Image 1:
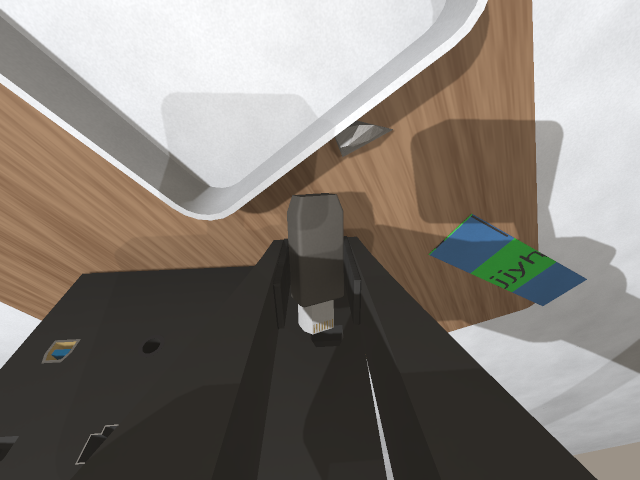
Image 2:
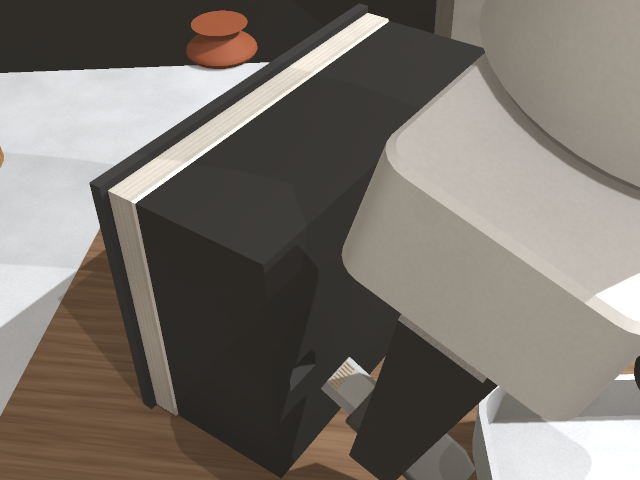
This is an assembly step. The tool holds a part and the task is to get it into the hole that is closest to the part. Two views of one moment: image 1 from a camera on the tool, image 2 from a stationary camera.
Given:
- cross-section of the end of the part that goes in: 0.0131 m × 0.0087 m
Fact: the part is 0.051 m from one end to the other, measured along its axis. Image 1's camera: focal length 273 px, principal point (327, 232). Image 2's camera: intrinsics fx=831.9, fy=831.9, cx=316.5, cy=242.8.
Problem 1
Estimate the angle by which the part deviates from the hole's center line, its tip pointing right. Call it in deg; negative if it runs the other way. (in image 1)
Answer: 0
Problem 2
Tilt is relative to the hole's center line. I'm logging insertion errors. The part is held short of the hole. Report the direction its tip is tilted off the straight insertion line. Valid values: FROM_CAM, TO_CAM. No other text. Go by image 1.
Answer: TO_CAM
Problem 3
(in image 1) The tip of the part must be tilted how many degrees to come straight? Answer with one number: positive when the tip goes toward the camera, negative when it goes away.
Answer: -26°
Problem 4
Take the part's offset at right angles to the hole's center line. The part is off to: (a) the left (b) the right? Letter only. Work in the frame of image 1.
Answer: a
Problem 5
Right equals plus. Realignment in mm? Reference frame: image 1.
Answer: 3.4 mm
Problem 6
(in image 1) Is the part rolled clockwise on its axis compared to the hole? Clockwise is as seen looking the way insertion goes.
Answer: No
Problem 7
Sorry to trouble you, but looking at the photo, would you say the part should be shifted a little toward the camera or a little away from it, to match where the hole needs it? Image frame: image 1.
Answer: away
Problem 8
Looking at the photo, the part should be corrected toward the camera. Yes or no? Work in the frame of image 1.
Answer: No
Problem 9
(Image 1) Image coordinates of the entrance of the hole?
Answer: (327, 335)
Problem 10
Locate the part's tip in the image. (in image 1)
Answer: (318, 325)
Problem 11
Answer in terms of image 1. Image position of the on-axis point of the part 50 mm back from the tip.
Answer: (314, 199)
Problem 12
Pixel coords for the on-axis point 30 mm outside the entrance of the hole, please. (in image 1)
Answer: (326, 290)
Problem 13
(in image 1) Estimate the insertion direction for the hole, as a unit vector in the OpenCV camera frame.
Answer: [0.00, 0.78, 0.63]
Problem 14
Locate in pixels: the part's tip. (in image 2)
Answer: (335, 372)
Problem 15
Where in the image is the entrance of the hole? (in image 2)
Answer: (303, 368)
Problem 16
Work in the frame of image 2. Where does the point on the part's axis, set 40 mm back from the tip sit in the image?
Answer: (430, 460)
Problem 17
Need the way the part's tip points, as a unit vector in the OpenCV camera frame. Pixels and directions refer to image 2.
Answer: [-0.74, -0.66, 0.13]
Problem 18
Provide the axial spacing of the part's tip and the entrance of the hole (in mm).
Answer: 10.2 mm
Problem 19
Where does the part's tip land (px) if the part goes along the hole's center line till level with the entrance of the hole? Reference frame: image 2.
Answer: (309, 358)
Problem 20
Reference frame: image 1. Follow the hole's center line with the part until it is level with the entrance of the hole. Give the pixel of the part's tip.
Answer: (319, 339)
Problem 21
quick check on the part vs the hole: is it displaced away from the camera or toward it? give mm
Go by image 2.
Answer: away from the camera, 0.7 mm
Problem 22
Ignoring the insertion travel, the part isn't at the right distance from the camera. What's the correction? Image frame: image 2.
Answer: Bring it closer to the camera.
